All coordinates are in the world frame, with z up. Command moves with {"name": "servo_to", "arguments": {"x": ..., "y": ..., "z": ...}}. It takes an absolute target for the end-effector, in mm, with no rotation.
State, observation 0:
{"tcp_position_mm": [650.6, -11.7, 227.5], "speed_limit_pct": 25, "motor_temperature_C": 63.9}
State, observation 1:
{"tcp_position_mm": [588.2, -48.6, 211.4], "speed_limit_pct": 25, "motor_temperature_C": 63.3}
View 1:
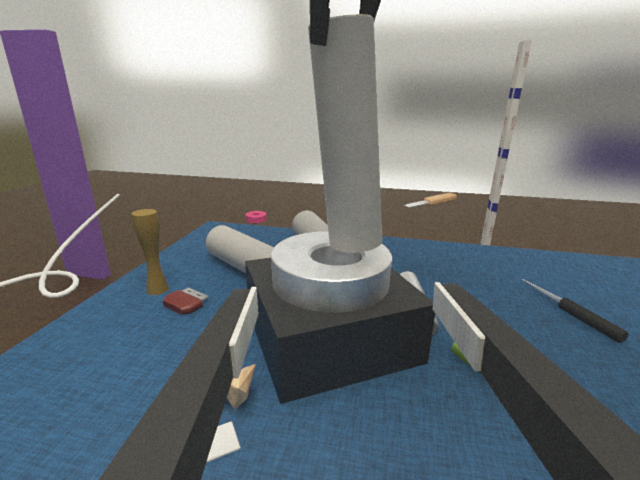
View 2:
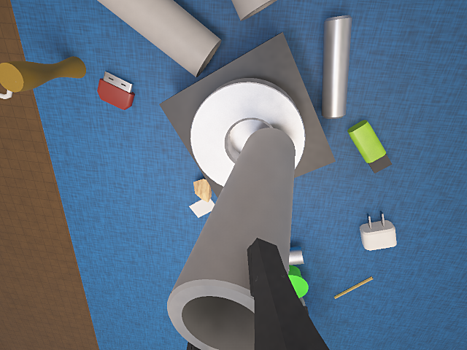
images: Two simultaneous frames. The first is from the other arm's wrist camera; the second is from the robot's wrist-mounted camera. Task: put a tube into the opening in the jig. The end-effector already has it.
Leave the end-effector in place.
{"name": "servo_to", "arguments": {"x": 588.2, "y": -48.6, "z": 211.4}}
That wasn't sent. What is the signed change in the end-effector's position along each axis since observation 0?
[-62.4, -36.9, -16.1]
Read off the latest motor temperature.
63.3 C
